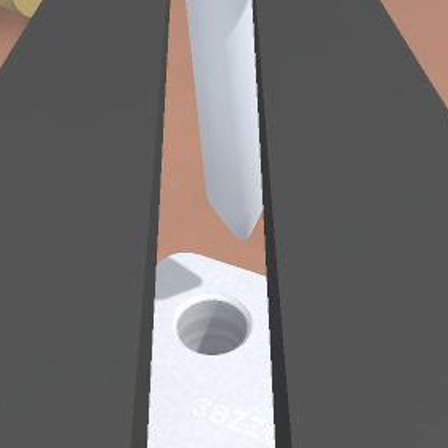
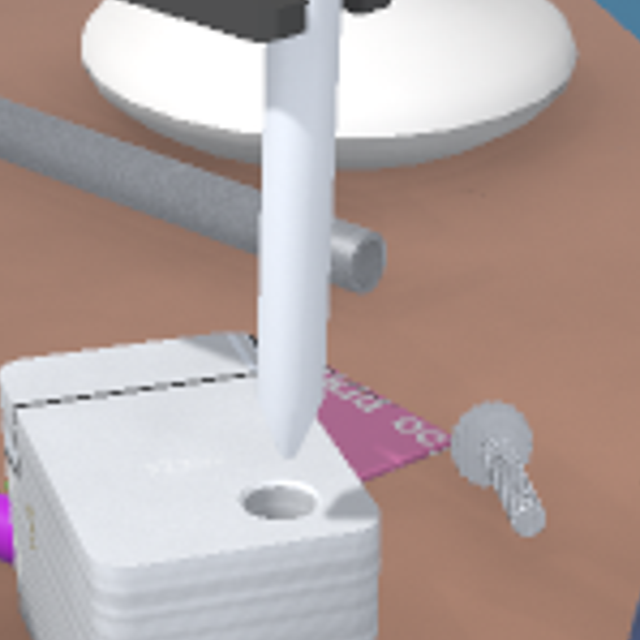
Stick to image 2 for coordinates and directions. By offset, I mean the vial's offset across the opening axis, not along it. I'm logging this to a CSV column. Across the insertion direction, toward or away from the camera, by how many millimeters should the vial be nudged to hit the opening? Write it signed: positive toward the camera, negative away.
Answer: -8
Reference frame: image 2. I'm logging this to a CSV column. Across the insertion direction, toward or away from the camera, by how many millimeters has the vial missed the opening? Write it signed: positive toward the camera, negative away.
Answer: 8
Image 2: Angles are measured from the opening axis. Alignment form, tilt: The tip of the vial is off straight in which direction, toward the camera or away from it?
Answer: The tip is off straight by 5° toward the camera.
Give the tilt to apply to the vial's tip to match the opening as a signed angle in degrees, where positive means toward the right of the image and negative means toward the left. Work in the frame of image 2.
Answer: +2°
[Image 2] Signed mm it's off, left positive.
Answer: -1 mm
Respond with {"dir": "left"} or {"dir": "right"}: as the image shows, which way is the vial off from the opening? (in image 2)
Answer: {"dir": "right"}
